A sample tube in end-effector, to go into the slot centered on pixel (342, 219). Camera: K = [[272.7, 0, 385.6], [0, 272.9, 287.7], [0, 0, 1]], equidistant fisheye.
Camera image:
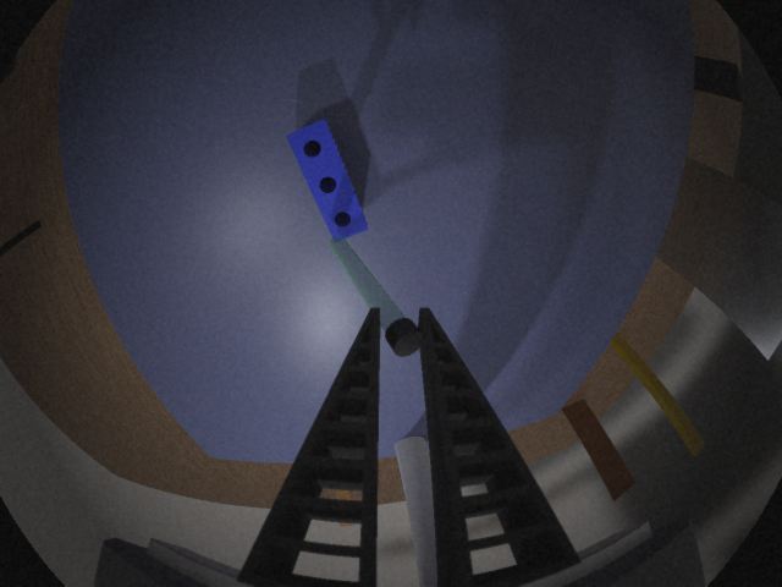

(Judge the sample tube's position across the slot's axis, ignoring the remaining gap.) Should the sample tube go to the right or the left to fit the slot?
It should go to the right.

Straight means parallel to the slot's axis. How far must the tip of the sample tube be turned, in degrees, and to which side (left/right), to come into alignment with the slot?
14 degrees, right

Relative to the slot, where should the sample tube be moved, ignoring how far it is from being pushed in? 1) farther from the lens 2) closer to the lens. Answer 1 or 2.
2

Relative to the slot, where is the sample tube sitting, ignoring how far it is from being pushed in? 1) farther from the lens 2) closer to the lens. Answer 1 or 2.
1
